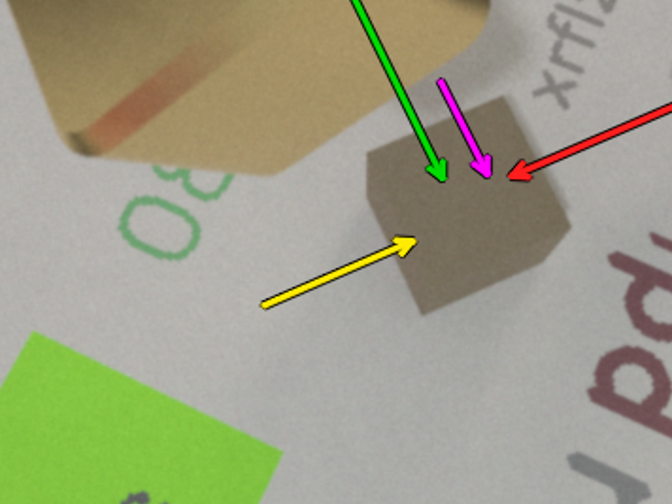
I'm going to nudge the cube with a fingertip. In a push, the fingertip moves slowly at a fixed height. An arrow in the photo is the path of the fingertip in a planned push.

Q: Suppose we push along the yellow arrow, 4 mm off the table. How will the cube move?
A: It slides along with almost no turn.
